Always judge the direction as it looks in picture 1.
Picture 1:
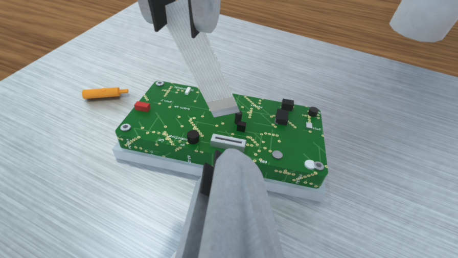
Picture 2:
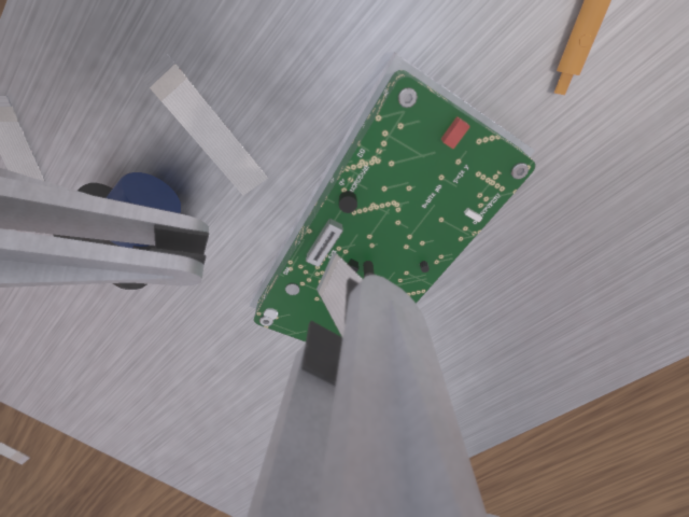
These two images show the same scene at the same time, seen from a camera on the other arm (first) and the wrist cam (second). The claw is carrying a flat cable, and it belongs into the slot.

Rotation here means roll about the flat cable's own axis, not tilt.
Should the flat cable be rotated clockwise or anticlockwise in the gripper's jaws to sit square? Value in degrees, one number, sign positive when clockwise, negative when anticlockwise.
+8

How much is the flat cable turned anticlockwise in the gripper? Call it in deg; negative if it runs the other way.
+8
